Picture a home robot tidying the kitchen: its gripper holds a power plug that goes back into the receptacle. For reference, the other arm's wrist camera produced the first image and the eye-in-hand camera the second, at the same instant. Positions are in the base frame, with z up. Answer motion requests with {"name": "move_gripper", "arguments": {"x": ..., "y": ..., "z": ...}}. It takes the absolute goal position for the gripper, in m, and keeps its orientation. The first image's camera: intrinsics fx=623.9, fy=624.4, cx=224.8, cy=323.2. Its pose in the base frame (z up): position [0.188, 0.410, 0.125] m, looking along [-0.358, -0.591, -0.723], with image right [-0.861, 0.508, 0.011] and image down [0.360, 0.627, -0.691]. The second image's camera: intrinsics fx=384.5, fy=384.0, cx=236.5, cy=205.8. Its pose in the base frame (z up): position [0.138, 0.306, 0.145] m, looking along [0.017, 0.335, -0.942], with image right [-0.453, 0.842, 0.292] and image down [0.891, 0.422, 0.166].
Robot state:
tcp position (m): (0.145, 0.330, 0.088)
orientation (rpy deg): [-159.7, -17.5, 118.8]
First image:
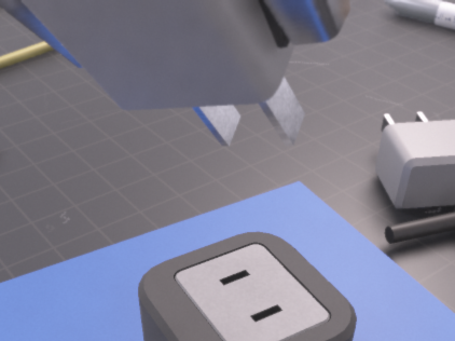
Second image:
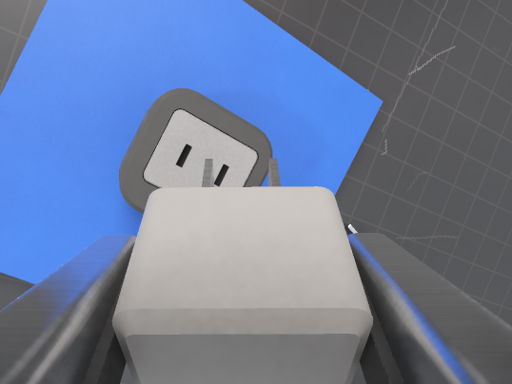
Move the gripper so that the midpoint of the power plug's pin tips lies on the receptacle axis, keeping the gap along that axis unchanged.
{"name": "move_gripper", "arguments": {"x": 0.146, "y": 0.331, "z": 0.088}}
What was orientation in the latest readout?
[-159.7, -17.5, 118.8]
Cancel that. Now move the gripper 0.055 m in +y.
{"name": "move_gripper", "arguments": {"x": 0.145, "y": 0.385, "z": 0.088}}
